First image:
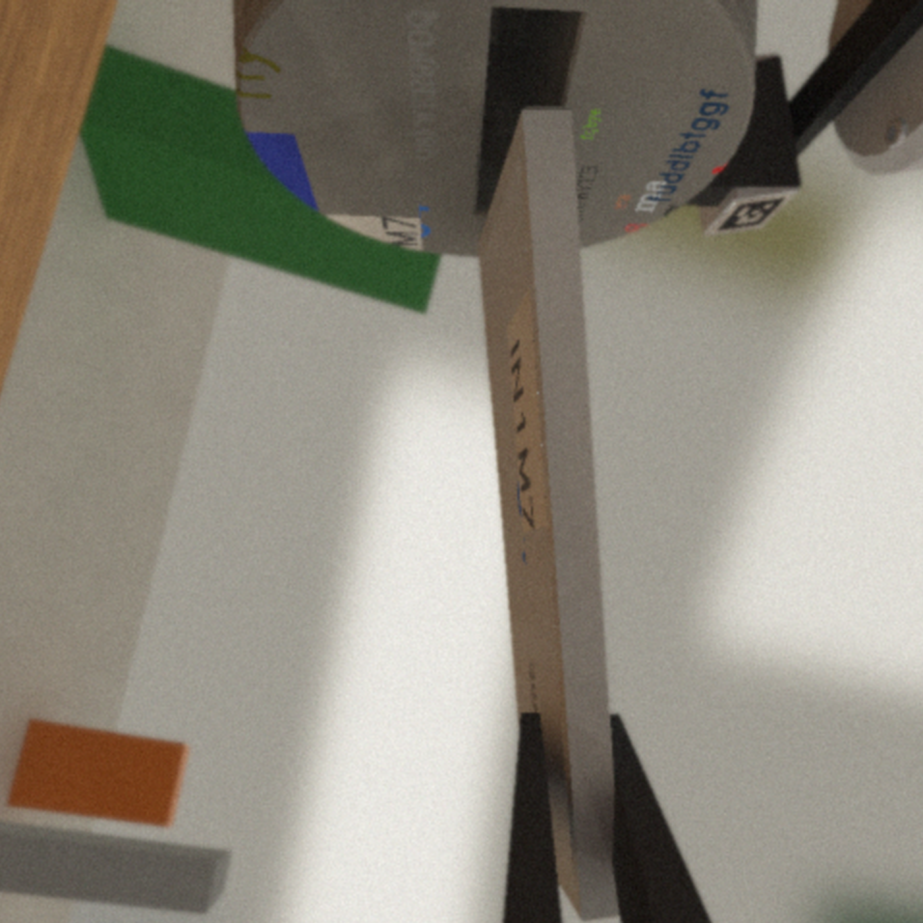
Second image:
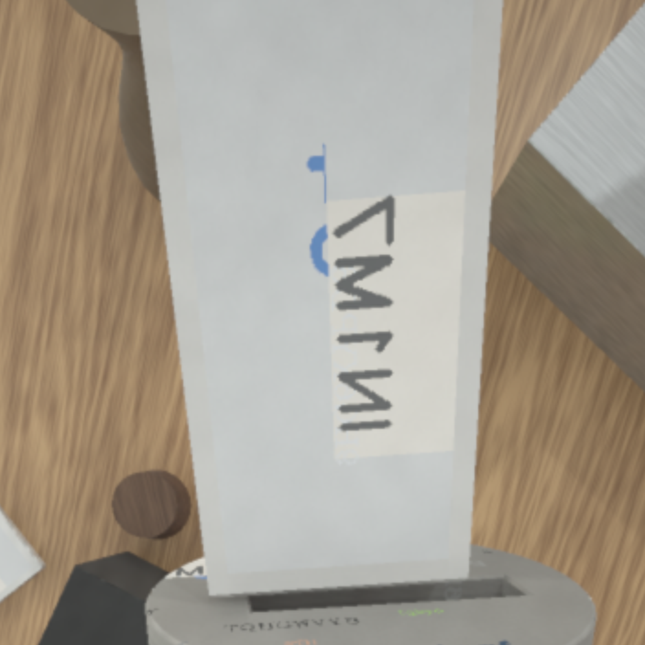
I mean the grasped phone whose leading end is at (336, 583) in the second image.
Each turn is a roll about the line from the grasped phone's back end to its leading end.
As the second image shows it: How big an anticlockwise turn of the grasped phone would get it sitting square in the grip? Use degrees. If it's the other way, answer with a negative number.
+9.3

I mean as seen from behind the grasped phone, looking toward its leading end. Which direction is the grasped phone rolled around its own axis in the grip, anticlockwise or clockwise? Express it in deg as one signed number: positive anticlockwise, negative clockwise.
-9.3

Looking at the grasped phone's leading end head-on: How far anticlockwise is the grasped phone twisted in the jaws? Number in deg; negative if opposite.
+9.3
